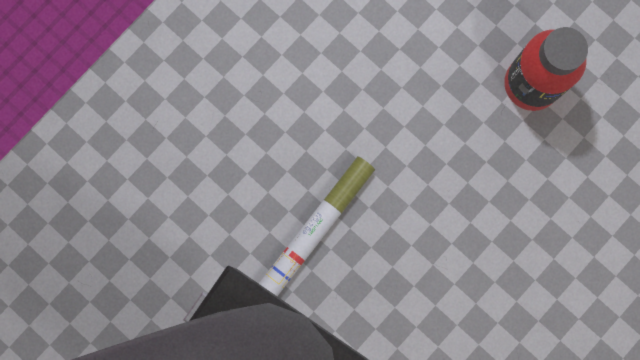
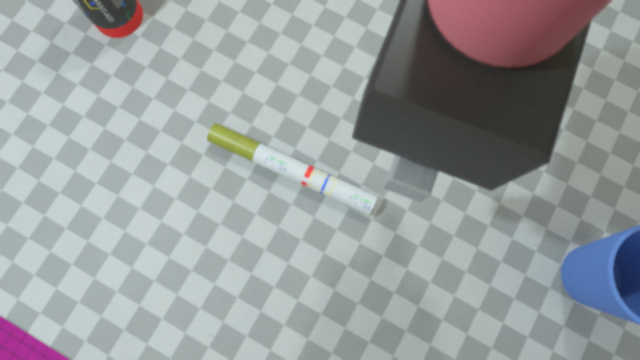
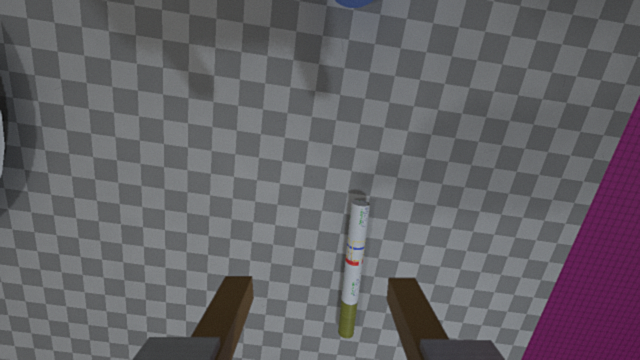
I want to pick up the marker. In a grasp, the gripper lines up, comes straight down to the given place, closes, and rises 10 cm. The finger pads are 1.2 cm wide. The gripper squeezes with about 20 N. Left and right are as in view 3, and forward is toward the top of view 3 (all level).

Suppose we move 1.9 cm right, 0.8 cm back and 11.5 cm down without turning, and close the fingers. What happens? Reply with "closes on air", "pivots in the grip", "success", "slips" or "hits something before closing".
success

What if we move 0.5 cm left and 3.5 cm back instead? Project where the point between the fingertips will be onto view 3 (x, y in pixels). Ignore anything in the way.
[311, 346]

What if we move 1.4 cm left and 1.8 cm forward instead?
[288, 250]

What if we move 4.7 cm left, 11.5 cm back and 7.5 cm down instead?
[265, 343]

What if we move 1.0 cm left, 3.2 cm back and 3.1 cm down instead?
[303, 297]
